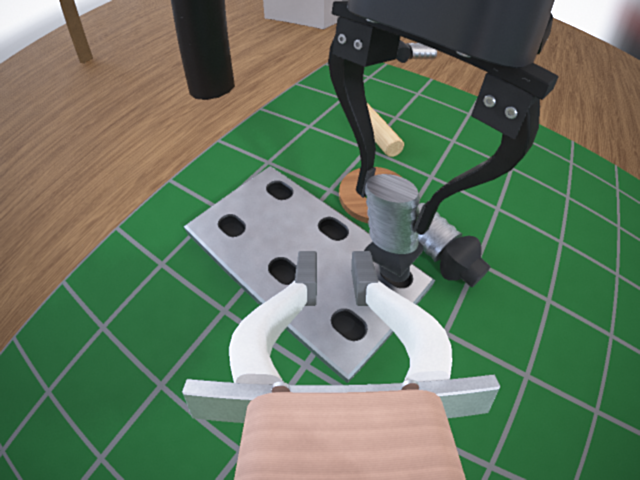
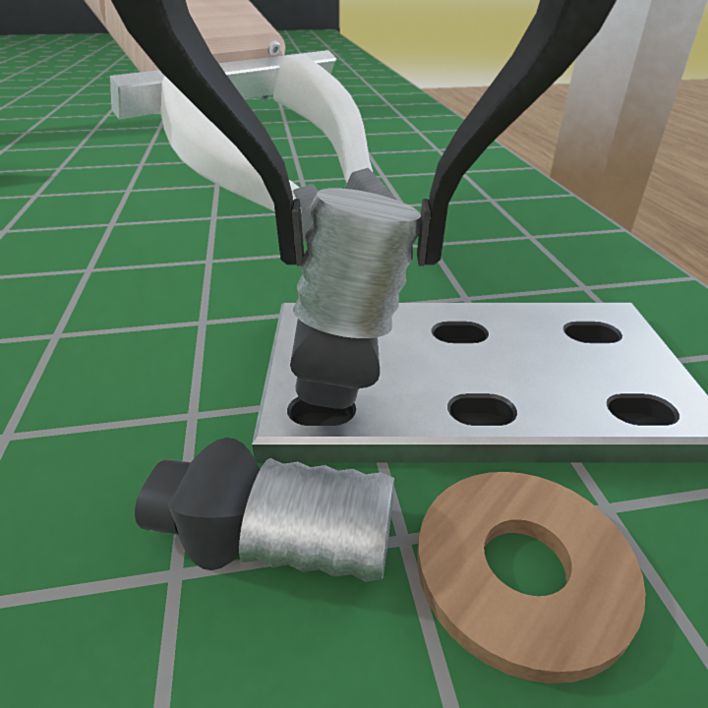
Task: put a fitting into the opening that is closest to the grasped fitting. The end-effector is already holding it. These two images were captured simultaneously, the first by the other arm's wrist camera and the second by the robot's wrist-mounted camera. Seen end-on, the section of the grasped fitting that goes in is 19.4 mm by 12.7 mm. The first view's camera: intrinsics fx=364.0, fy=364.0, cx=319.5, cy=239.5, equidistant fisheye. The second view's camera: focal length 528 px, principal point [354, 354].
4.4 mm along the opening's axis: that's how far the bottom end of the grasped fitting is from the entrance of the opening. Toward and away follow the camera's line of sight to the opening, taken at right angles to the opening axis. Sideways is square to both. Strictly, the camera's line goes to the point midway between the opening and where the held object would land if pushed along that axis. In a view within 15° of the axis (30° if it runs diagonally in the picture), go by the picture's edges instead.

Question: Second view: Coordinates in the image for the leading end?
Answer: [325, 394]
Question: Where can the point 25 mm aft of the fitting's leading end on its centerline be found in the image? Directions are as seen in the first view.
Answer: [393, 242]
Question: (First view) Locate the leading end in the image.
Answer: [394, 271]
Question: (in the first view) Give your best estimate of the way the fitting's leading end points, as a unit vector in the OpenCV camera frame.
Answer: [0.16, 0.68, 0.71]
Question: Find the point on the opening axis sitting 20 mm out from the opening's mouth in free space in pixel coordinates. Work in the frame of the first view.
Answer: [402, 255]
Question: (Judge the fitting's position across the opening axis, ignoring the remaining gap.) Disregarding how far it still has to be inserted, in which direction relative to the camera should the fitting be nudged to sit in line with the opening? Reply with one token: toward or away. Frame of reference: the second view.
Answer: toward
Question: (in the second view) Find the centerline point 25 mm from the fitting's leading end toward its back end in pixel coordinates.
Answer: [340, 328]
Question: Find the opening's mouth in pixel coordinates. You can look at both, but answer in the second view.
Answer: [321, 409]
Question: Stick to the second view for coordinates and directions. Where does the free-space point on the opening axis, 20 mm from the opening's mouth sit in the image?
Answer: [319, 358]
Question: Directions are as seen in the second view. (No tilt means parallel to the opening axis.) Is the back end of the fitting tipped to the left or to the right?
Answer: right
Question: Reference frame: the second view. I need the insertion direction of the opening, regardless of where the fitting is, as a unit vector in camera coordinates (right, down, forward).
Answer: [0.00, 0.81, 0.59]
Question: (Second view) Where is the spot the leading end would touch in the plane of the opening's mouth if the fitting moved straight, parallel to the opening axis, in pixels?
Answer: [326, 404]
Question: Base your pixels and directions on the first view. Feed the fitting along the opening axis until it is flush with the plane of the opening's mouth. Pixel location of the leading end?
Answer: [392, 275]
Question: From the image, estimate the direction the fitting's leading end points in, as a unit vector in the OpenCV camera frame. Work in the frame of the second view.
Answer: [-0.20, 0.80, 0.56]
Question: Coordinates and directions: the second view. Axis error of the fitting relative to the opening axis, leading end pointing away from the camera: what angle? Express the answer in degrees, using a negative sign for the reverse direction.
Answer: 0
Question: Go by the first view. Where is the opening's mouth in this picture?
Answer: [396, 274]
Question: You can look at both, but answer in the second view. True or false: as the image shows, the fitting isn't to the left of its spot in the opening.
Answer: True
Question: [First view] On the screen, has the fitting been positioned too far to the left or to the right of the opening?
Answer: It has been positioned too far to the left.
